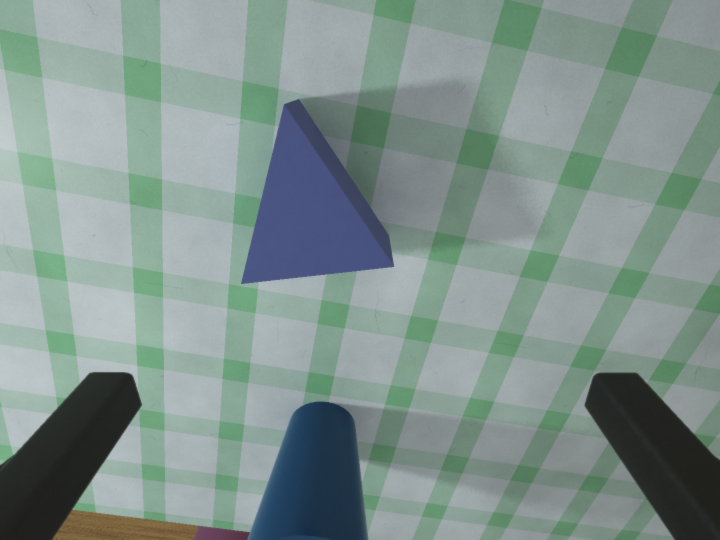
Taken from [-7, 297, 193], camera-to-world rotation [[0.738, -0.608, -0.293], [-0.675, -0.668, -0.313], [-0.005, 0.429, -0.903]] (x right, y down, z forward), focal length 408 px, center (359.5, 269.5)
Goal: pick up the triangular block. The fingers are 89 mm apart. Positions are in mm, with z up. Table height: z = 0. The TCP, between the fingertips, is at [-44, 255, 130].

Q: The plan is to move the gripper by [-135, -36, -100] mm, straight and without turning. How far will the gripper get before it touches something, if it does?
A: About 164 mm

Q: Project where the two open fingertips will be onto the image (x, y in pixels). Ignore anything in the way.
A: [141, 429] and [304, 429]

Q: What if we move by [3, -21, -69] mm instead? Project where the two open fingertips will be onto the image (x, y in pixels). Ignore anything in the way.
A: [286, 286] and [530, 286]
